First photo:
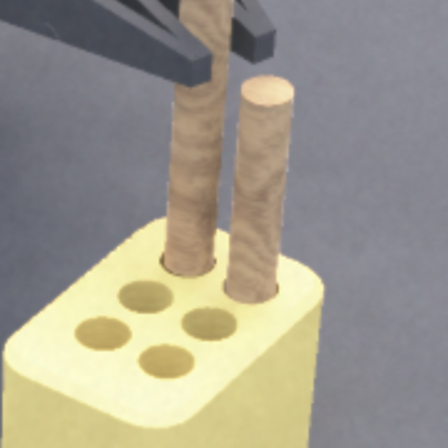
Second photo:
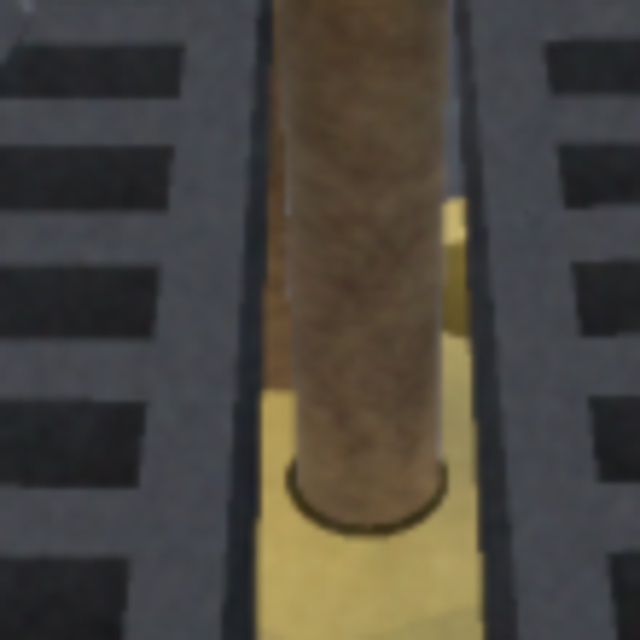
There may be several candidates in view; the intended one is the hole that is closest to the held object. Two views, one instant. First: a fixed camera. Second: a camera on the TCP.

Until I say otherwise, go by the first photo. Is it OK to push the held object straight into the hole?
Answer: Yes. It's lined up and straight, so slide it straight in.
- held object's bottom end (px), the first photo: (188, 261)
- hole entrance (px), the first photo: (187, 260)
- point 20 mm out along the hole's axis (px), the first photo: (194, 163)
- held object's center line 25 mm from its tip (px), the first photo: (197, 138)
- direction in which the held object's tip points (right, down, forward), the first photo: [0.03, 0.72, 0.69]
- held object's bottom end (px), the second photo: (368, 471)
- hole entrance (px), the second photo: (367, 478)
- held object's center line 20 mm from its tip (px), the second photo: (365, 221)
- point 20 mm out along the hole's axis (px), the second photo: (364, 228)
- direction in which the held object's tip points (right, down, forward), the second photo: [0.00, 0.85, 0.53]
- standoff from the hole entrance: 0.2 mm
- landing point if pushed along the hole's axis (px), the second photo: (368, 473)
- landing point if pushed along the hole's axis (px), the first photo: (188, 262)
